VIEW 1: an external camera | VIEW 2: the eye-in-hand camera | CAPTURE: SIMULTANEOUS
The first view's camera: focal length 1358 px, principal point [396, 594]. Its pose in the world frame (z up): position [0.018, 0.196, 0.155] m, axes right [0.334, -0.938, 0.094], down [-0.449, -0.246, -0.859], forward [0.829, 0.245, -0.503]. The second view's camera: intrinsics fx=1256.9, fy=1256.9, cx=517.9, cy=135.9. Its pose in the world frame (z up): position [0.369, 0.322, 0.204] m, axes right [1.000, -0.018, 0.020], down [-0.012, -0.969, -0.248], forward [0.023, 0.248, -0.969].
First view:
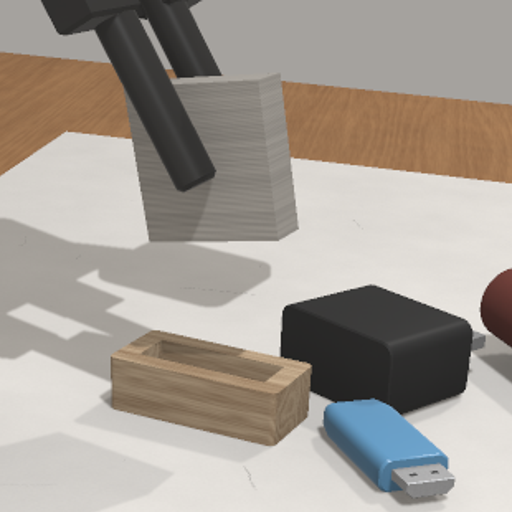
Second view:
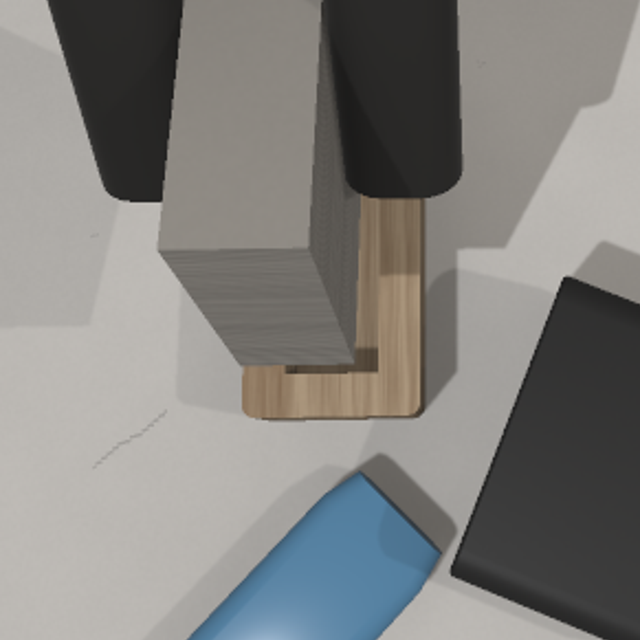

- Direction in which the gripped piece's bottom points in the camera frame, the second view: [-0.01, 0.43, 0.90]
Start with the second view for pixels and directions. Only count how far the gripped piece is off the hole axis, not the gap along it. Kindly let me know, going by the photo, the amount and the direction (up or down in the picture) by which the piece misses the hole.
Down, 2.0 mm
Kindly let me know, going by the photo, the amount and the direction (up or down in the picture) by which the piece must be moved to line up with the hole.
Up, 2.0 mm
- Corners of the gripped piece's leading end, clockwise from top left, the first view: [149, 242], [172, 230], [298, 229], [278, 241]
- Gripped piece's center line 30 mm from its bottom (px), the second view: [264, 105]
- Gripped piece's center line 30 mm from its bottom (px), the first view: [207, 118]
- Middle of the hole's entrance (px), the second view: [333, 245]
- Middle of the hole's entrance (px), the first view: [212, 360]
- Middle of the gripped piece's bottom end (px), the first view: [223, 235]
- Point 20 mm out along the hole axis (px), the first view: [213, 291]
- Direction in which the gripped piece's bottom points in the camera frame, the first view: [0.09, 0.89, 0.45]
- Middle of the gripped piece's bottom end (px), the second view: [305, 214]
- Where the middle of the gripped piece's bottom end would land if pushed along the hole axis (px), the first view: [220, 360]
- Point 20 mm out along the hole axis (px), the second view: [315, 221]
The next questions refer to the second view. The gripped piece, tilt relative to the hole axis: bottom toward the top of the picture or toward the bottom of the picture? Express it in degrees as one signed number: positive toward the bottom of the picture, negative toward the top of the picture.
11
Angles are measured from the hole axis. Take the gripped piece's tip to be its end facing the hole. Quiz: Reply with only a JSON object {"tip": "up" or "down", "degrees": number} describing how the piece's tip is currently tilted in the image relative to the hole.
{"tip": "down", "degrees": 11}
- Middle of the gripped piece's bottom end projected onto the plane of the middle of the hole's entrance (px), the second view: [339, 258]
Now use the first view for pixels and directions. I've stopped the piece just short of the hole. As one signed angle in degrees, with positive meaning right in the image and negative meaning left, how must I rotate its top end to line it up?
10°
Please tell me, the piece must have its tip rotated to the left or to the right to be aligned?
To the left.
